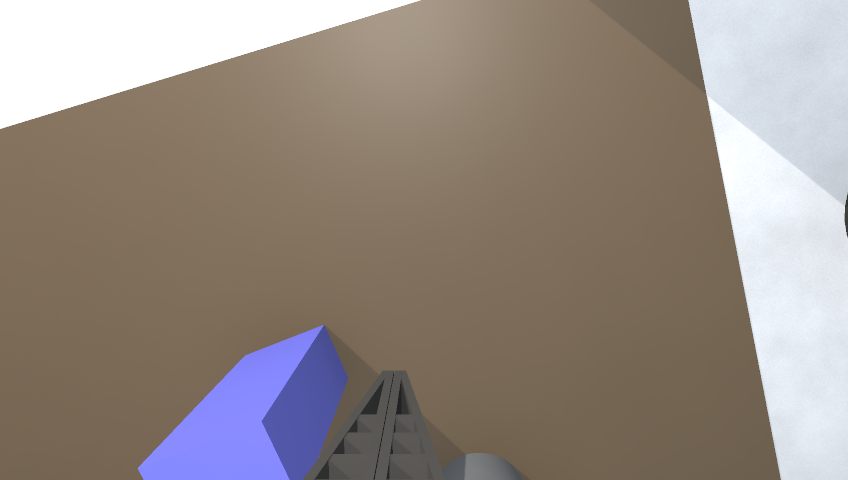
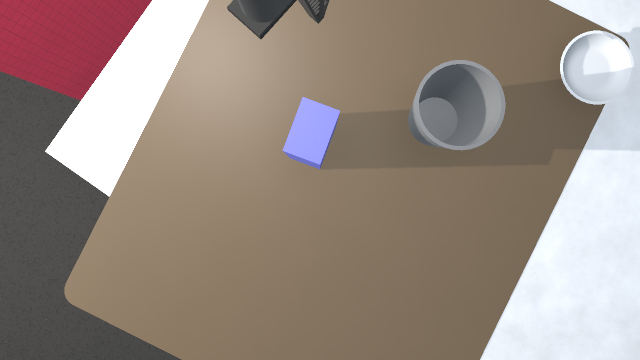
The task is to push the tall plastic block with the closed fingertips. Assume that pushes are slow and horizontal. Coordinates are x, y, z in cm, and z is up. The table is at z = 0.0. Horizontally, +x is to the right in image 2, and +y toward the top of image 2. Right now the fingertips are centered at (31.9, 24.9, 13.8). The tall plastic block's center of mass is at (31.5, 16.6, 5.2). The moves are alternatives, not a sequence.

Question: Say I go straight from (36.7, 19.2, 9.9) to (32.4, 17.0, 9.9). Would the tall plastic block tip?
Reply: Yes

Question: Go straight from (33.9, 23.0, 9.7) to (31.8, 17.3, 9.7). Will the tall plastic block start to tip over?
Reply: Yes

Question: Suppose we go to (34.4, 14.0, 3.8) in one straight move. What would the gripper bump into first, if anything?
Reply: The tall plastic block
